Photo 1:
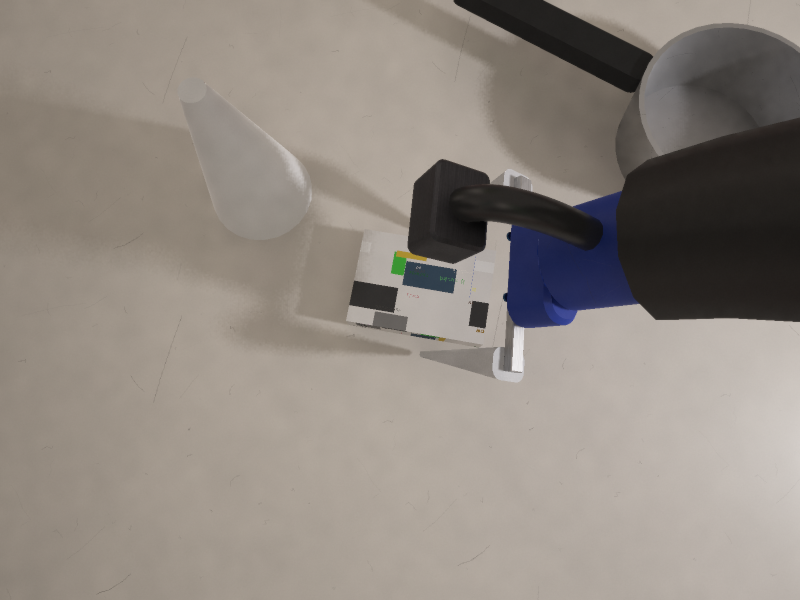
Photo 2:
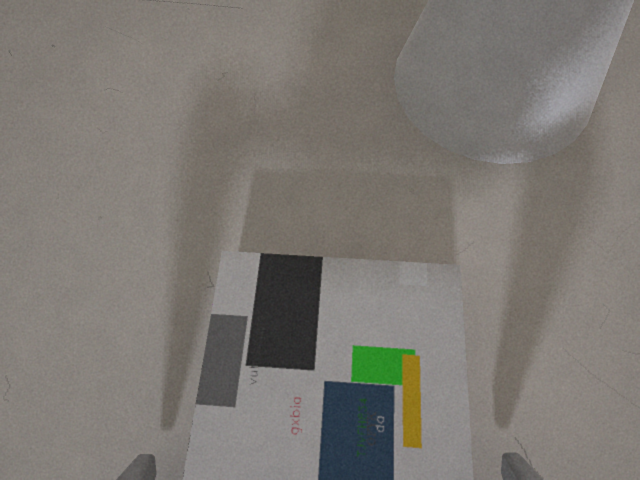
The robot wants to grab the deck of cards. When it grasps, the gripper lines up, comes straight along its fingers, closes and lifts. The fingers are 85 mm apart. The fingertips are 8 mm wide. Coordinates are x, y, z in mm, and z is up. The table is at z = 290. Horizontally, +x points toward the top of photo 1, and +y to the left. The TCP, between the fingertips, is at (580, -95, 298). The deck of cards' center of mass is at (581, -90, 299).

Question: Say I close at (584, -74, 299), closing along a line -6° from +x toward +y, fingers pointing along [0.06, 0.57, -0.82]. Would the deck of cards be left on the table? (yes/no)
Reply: no
